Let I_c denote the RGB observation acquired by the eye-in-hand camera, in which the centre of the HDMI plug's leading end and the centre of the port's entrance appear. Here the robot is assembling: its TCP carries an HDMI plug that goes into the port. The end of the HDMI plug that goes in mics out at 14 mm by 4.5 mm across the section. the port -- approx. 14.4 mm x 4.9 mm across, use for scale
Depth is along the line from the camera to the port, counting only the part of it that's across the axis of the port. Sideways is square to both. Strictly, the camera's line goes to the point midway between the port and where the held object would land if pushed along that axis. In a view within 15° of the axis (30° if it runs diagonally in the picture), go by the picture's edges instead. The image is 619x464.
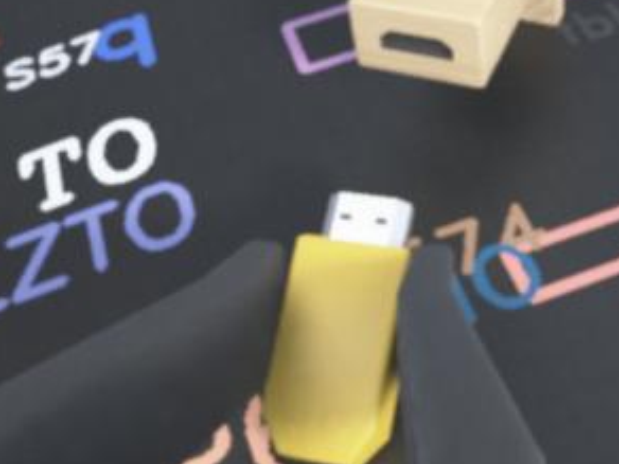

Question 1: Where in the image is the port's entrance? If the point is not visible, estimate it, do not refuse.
(415, 44)
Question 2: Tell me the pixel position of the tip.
(371, 199)
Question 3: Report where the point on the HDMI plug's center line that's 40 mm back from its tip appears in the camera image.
(322, 433)
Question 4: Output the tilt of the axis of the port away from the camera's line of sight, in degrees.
47°
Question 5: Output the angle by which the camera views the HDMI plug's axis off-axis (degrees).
72°
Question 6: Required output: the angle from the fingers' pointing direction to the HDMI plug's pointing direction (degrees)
57°
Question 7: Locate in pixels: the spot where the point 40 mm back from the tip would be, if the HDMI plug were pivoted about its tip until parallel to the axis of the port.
(270, 396)
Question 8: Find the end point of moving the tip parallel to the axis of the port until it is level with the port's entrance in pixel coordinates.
(434, 84)
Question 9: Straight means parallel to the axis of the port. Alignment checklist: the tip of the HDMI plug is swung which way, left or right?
left
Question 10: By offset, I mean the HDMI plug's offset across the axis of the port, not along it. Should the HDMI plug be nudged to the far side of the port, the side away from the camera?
No
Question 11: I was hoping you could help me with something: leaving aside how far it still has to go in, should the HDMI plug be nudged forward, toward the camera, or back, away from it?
forward
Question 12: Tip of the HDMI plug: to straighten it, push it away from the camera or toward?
Away
